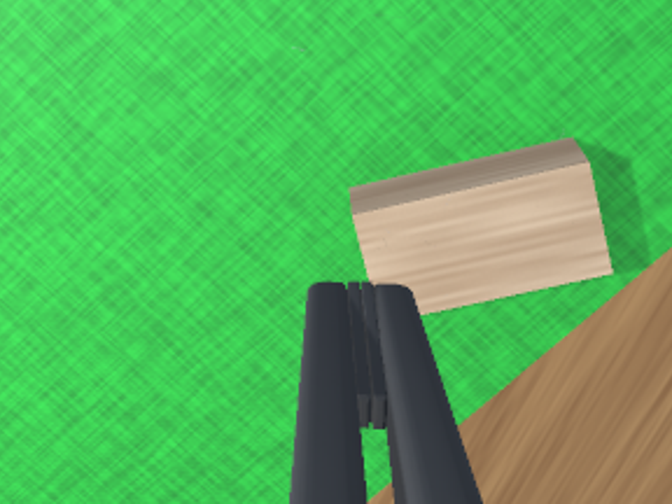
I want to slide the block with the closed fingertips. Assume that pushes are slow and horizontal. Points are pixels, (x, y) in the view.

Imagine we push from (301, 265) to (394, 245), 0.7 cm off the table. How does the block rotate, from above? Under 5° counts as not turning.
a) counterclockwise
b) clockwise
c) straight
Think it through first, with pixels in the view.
In the view, it goes mostly right.
The center of mass is at (477, 229).
The push's line passes through the center of mass.
Pushing right, through the center of mass, slides it with almost no turn.
Answer: c
